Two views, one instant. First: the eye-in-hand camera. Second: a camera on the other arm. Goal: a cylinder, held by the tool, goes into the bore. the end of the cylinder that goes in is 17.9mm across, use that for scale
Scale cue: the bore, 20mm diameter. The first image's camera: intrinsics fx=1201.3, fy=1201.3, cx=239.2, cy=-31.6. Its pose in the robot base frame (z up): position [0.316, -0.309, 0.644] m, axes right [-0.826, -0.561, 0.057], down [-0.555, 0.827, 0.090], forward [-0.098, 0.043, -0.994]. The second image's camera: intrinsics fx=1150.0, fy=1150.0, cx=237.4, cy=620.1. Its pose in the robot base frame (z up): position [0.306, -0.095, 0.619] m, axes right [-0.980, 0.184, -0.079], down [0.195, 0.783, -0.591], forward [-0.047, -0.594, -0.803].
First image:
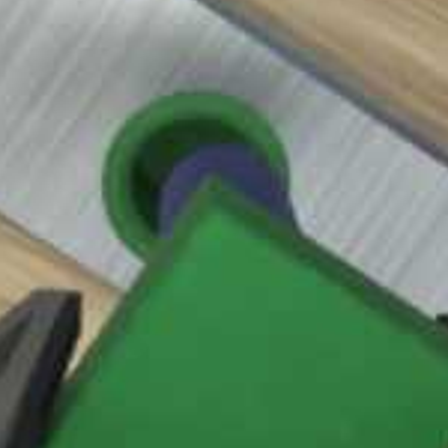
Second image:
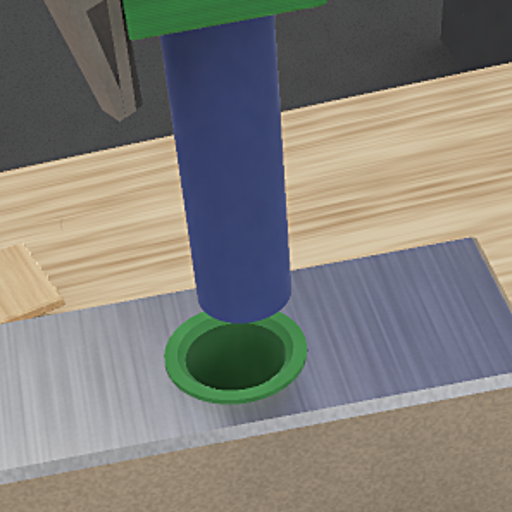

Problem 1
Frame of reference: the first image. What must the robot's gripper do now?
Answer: Shift the cylinder 4 mm left. Then slide it straight in.
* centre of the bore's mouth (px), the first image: [196, 185]
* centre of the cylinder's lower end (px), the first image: [225, 208]
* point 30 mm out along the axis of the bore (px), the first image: [201, 251]
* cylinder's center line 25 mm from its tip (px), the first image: [233, 267]
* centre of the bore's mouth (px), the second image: [235, 350]
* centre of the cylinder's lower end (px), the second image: [244, 292]
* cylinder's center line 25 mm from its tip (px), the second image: [231, 172]
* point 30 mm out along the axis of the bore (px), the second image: [221, 216]
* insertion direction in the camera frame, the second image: [0.08, 0.59, 0.80]
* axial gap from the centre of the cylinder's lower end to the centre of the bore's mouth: 12 mm
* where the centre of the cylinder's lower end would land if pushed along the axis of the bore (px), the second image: [248, 340]
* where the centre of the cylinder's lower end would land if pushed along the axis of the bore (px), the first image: [221, 185]
